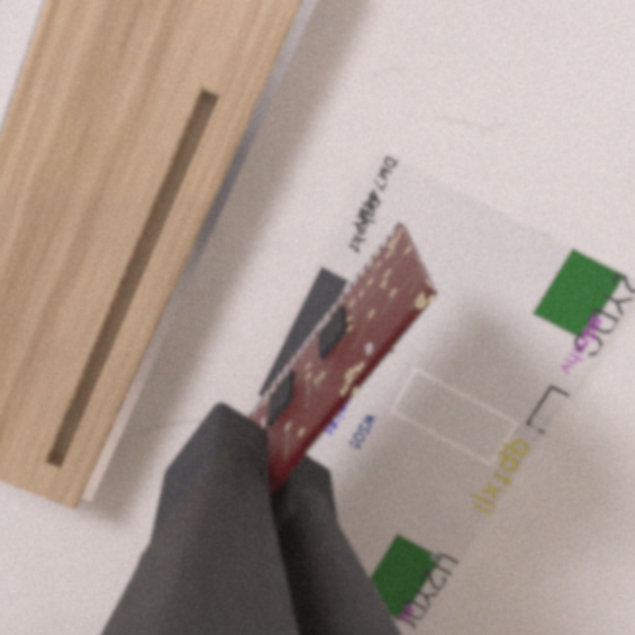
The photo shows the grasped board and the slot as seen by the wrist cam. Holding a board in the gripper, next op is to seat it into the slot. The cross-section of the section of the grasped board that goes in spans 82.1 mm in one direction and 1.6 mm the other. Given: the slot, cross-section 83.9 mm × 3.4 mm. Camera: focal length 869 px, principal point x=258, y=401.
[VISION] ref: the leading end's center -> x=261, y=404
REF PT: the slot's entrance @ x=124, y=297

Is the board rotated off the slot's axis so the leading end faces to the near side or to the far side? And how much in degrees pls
far side, 1°

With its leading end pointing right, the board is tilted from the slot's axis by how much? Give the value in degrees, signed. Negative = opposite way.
4

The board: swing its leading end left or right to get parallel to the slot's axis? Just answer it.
left

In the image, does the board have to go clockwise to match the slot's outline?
No.

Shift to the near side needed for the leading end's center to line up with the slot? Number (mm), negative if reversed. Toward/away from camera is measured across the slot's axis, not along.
8.3

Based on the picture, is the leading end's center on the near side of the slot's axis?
no

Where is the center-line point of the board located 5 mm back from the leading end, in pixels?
x=260, y=414

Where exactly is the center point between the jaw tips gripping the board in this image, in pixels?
x=247, y=473

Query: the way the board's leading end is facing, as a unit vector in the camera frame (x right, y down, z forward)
[0.06, -0.38, 0.92]

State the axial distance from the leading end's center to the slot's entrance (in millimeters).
18.3 mm
